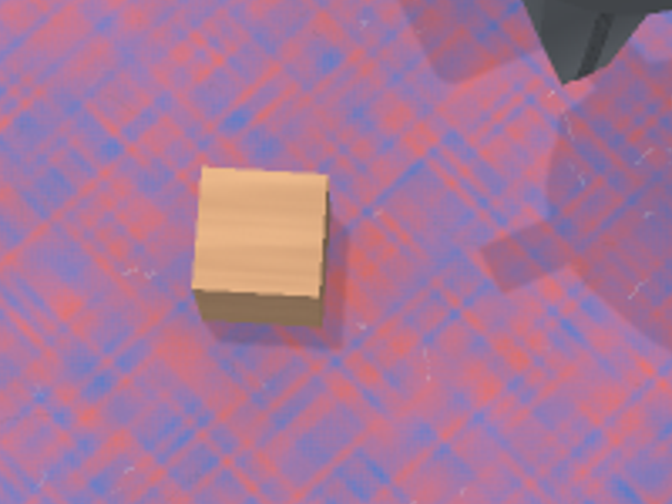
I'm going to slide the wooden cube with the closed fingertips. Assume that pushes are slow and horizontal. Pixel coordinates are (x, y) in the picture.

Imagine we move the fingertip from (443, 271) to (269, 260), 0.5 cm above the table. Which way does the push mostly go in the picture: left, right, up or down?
left

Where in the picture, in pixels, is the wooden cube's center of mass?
(263, 249)

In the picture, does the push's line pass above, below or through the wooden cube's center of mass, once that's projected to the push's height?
Through it

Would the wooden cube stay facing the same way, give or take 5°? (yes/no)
yes
